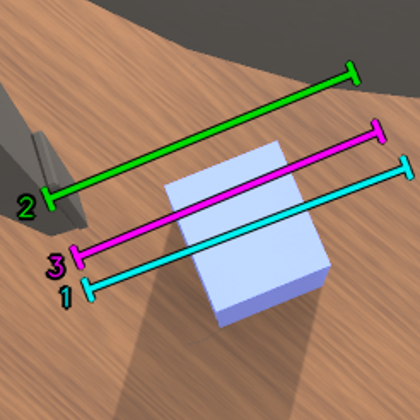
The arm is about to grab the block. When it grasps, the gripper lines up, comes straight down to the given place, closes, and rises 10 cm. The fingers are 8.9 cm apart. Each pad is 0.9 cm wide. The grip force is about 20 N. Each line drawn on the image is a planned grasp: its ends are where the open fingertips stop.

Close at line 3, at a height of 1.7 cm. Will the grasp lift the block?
Yes.
